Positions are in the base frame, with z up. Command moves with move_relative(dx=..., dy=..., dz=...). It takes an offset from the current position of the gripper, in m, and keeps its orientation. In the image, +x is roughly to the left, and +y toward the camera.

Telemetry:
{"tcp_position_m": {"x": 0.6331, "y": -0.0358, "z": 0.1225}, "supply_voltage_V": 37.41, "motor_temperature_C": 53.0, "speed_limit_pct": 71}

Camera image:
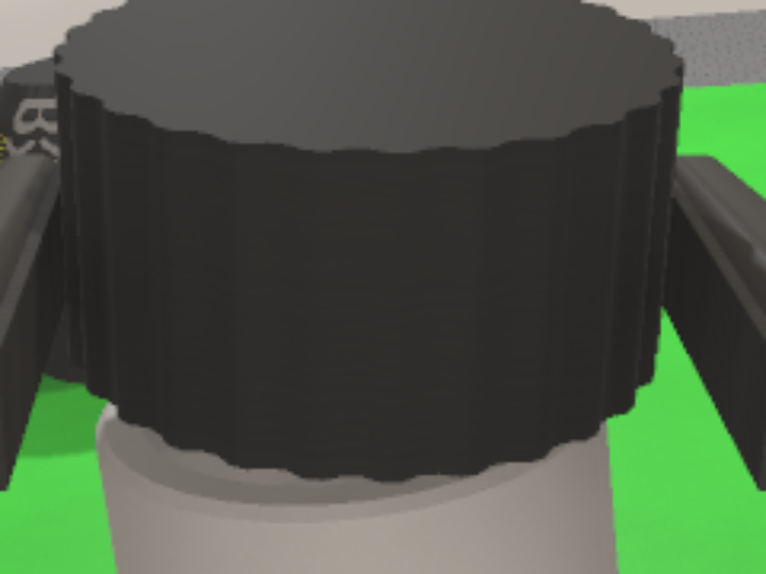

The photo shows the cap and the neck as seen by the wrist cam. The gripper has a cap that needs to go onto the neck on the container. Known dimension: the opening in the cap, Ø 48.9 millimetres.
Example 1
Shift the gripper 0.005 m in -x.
move_relative(dx=-0.0050, dy=0.0000, dz=0.0000)
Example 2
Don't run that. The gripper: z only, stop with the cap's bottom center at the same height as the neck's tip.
move_relative(dx=0.0000, dy=0.0000, dz=-0.0062)
